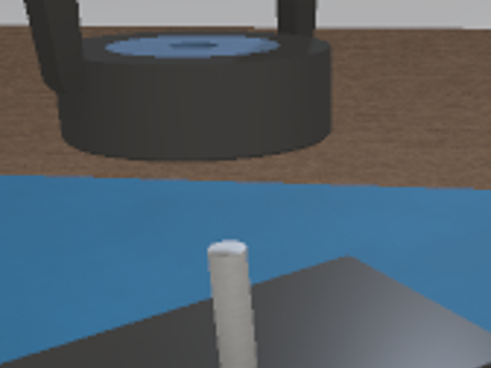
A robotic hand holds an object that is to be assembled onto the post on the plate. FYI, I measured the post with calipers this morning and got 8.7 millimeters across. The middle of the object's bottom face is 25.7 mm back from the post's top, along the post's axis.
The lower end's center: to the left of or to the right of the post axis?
left

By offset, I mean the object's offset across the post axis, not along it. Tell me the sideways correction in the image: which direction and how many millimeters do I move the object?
Right, 3 mm

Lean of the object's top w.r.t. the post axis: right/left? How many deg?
right, 3 degrees

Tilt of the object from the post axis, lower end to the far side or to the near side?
near side

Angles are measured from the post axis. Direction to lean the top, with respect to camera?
Toward the camera.

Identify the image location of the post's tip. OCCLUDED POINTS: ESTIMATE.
(226, 248)

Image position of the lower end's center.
(199, 133)

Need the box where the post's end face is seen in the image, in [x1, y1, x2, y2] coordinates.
[207, 240, 246, 256]

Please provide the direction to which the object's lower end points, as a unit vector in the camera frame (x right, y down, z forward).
[0.00, 0.90, 0.43]
